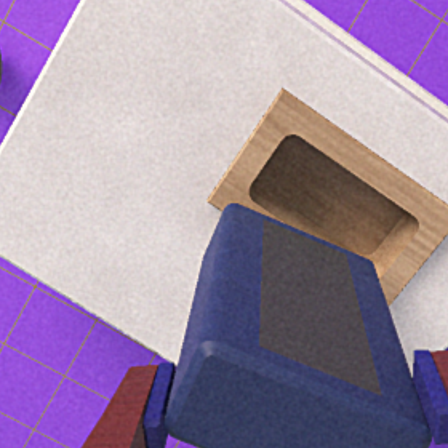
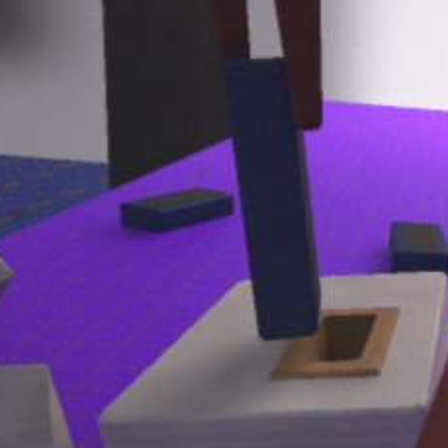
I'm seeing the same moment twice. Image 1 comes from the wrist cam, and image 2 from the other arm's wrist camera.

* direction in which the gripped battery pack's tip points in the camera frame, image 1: [0.05, -0.40, 0.92]
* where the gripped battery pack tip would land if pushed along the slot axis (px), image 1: [287, 255]
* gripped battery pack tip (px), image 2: [292, 318]
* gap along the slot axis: 5 mm
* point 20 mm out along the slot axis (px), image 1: [340, 237]
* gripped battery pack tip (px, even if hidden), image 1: [288, 262]
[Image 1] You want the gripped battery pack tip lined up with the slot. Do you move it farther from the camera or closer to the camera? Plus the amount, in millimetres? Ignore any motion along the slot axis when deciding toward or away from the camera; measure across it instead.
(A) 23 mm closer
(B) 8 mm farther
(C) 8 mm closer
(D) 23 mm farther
C
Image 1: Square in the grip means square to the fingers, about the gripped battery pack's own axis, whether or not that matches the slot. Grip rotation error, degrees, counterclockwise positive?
-27°
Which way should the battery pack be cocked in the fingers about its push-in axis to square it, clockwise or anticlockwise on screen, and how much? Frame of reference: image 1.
anticlockwise, 27°
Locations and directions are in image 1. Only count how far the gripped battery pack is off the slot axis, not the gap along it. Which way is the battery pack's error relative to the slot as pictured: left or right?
Left
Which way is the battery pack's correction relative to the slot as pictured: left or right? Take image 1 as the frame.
Right
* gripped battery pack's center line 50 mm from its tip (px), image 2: [270, 135]
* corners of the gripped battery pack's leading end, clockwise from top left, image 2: [274, 302], [317, 297], [313, 335], [264, 341]
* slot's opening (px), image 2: [340, 336]
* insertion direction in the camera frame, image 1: [0.06, -0.39, 0.92]
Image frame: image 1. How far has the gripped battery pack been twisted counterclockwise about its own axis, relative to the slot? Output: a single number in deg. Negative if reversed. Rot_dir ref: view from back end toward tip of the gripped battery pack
11
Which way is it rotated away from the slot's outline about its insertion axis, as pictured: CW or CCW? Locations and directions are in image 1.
CCW
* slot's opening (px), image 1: [334, 209]
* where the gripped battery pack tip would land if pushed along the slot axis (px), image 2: [294, 335]
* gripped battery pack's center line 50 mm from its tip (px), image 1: [293, 370]
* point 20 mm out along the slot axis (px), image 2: [333, 265]
